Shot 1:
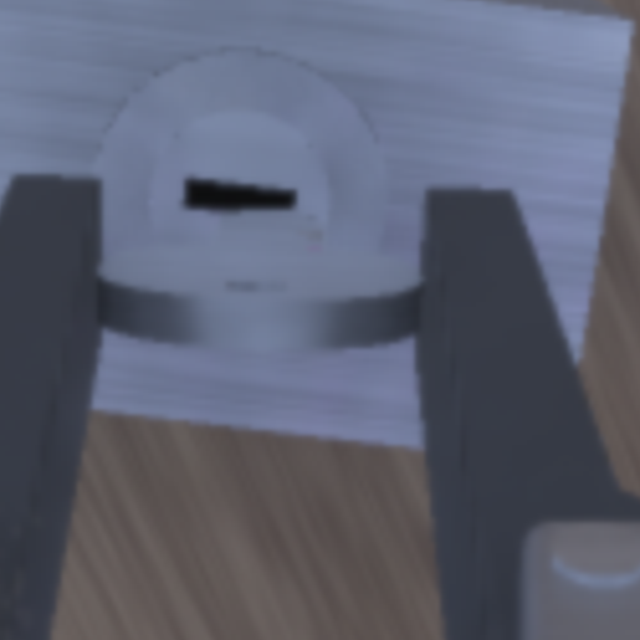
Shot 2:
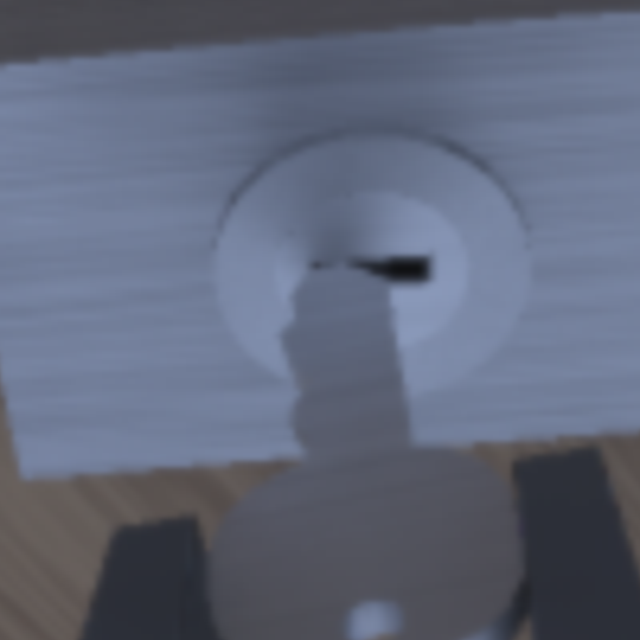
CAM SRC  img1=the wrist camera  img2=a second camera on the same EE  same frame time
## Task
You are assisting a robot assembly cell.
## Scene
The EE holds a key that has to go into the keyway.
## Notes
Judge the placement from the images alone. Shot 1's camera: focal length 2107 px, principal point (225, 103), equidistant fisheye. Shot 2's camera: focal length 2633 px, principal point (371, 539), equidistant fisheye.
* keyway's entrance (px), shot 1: (239, 199)
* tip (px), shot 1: (278, 223)
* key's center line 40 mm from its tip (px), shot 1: (254, 314)
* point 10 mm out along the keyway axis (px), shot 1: (240, 224)
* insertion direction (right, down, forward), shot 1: [0.00, -0.15, 0.99]
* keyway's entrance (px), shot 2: (372, 272)
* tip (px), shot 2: (328, 277)
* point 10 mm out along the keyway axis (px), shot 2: (375, 348)
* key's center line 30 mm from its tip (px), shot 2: (365, 546)
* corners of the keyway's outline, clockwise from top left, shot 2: (311, 263), (431, 253), (433, 282), (314, 291)
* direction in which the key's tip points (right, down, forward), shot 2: [-0.09, -0.67, 0.73]
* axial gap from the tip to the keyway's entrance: 1.9 mm
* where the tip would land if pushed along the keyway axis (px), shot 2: (327, 263)
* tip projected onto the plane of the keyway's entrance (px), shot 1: (278, 218)
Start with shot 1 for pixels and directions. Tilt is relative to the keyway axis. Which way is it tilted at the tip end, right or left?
right
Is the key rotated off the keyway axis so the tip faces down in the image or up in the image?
down
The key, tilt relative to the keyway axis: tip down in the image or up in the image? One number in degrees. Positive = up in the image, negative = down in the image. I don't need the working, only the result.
-4
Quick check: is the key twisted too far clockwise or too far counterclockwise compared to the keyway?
counterclockwise
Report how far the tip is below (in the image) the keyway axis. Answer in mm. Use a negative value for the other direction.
1.6
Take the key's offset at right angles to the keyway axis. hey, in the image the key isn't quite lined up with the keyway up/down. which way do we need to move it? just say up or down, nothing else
up
